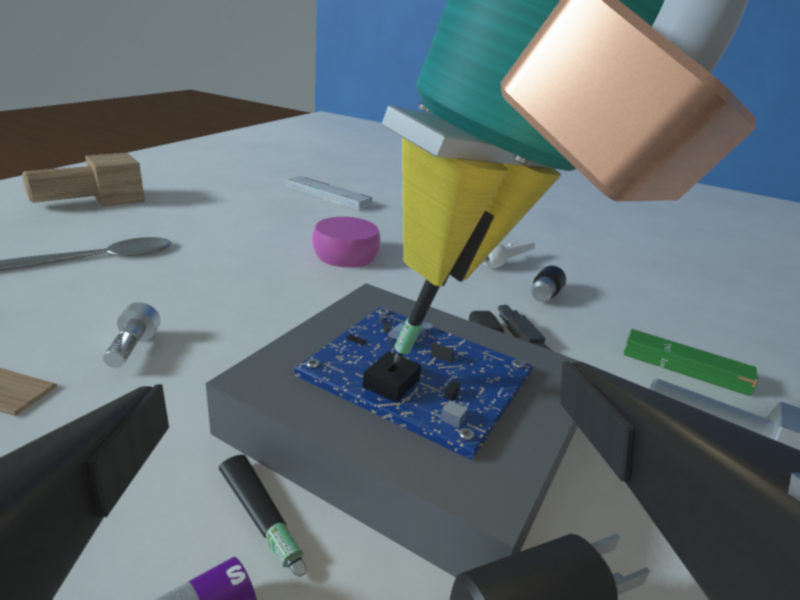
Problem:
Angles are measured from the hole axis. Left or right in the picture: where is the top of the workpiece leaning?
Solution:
Right

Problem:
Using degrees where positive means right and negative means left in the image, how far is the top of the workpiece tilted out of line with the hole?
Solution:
16°

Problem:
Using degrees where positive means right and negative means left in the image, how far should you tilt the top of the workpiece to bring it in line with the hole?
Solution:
-16°

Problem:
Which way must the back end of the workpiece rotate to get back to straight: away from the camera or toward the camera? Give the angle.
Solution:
Toward the camera, 2°

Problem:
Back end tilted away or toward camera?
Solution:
away

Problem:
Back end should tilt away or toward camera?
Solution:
toward

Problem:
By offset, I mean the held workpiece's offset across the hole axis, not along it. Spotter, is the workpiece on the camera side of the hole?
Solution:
No

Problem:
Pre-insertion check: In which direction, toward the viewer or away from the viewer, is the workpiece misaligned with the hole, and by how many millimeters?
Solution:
Away from the viewer, 2.2 mm

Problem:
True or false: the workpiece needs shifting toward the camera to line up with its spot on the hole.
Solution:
True

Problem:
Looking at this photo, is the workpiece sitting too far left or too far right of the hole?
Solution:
It's sitting too far right.

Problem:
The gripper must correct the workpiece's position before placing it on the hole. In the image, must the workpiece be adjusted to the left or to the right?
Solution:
To the left
